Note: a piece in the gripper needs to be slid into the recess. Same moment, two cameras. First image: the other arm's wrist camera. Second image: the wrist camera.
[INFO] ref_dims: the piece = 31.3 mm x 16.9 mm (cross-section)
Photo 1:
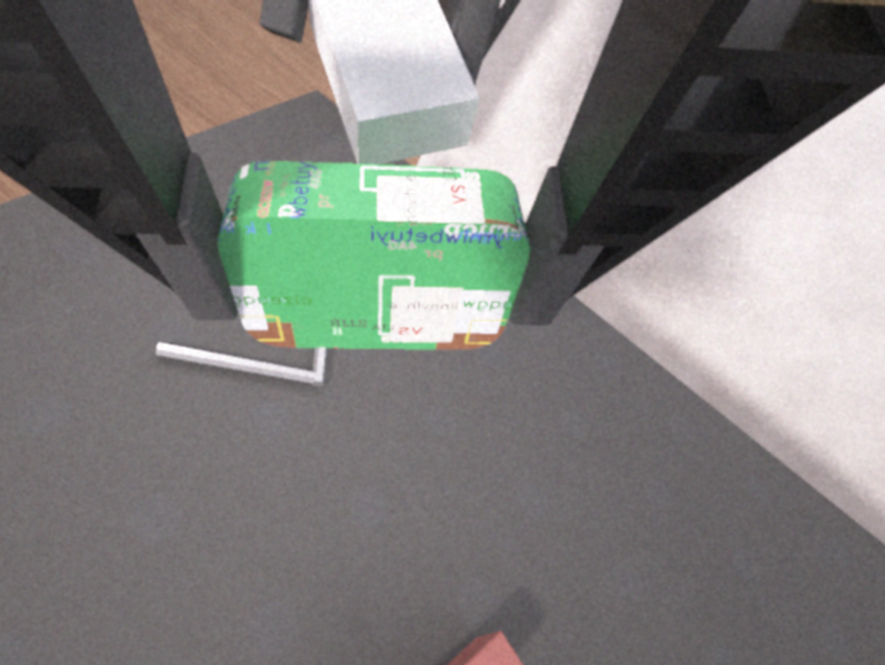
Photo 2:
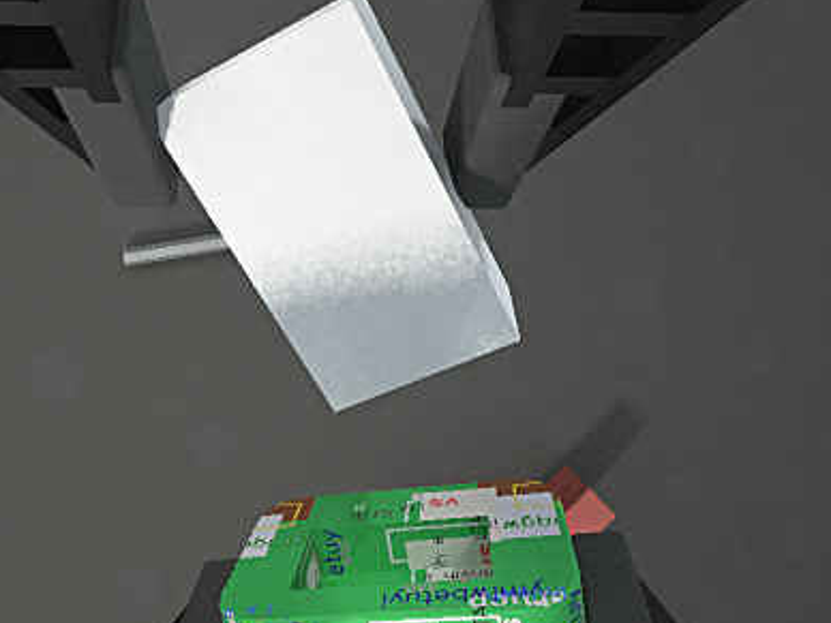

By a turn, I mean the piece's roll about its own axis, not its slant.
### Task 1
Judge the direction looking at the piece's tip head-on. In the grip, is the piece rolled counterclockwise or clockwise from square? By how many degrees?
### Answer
counterclockwise, 9 deg
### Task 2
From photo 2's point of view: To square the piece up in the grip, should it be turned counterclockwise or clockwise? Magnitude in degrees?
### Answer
counterclockwise, 9 deg
